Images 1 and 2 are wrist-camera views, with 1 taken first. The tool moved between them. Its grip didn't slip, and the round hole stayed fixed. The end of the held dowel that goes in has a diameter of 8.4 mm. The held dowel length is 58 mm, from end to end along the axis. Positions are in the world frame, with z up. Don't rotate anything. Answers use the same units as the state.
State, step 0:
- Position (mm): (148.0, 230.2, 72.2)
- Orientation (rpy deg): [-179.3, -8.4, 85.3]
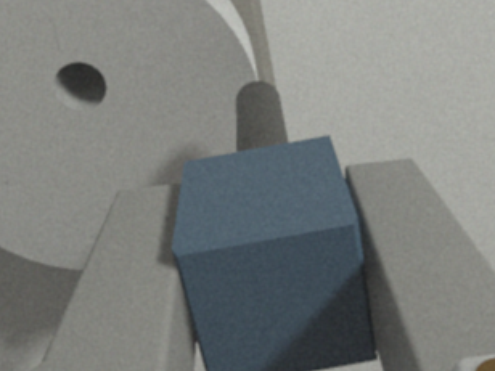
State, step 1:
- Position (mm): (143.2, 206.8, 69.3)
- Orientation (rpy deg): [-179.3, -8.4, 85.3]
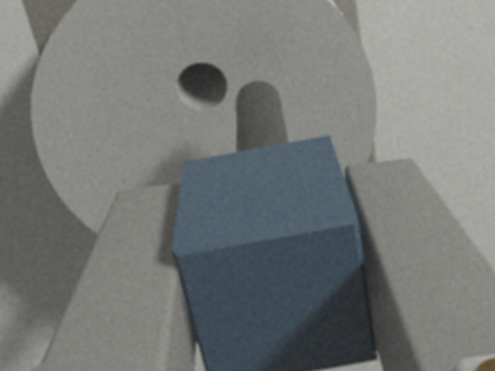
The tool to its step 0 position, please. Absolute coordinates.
(148.0, 230.2, 72.2)
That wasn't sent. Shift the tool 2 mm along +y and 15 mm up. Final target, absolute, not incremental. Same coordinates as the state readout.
(143.2, 208.8, 84.3)
